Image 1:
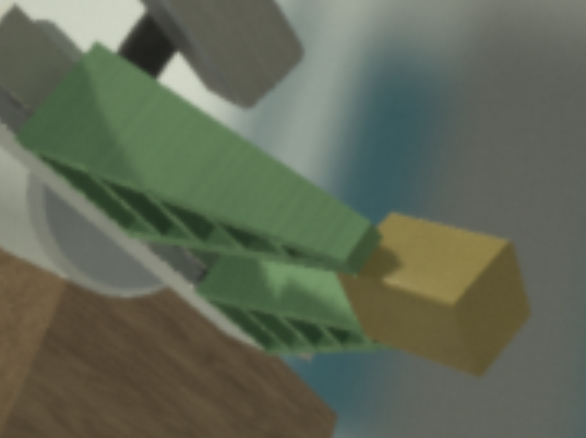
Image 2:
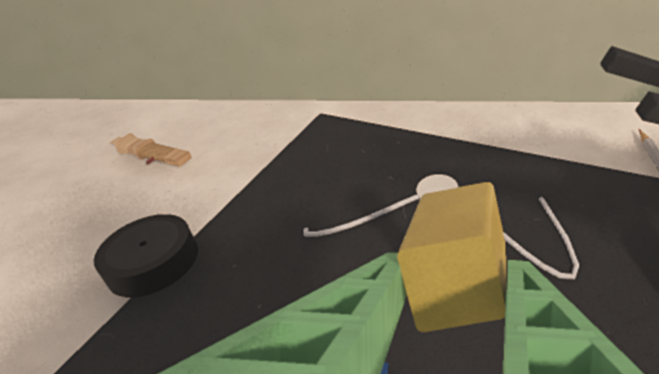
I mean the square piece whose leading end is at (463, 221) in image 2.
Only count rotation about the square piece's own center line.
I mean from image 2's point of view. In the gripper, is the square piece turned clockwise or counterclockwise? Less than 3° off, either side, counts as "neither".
Counterclockwise

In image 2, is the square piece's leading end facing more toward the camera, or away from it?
Away

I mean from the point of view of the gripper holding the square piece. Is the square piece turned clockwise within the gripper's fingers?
No
